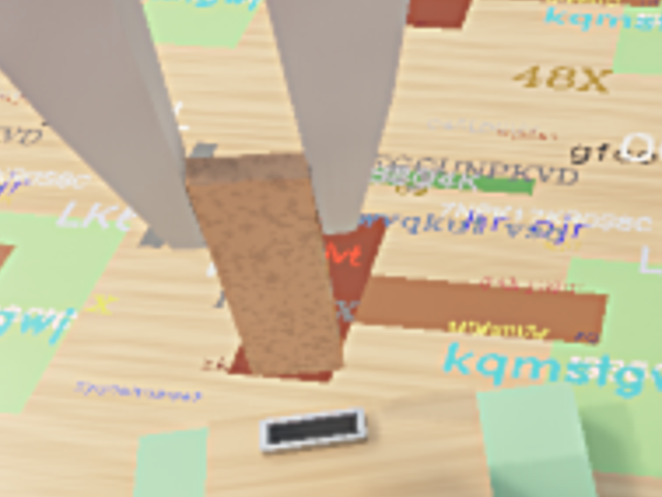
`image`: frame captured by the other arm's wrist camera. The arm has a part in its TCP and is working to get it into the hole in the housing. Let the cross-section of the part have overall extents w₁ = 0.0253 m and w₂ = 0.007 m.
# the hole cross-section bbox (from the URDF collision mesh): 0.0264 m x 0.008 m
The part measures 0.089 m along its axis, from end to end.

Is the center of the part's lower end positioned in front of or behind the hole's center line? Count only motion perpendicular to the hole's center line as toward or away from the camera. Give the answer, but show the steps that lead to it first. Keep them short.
Lower end at [298, 362], hole at [312, 428]
Gap along the axis ≈ 20.1 mm
Pushed straight in, it lands at [312, 411]
Its miss has a component of 16.6 px away from the viewer
Scale that way ≈ 2.45 px/mm
Offset = 16.6 / 2.45 = 6.8 mm
Answer: Behind
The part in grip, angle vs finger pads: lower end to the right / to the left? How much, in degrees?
Left, 4°
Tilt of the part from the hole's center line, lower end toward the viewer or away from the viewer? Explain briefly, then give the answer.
Lower end at [298, 362]
50 mm back along its center line: [273, 267]
If it were straight, that would be at [257, 218]
The difference has a component of 42.0 px toward the viewer
At about 2.57 px/mm, that's 42.0 / 2.57 = 16.3 mm
Its tail end leans asin(16.3 / 50) = 19° that way, so its lower end points away from the viewer
Answer: Away
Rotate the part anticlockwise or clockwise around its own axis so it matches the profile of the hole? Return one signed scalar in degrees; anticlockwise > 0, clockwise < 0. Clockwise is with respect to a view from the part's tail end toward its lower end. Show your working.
Across its lower end, its midline runs from [252, 366] to [343, 359]
Matched to the hole, that would run from [252, 366] to [343, 359]
So it's rolled about 0°
Answer: 0
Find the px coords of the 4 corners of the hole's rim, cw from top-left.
[267, 424], [356, 412], [358, 432], [267, 444]
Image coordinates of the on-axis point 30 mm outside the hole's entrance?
[290, 354]
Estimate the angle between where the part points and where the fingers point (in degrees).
19°
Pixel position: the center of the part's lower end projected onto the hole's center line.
[298, 380]
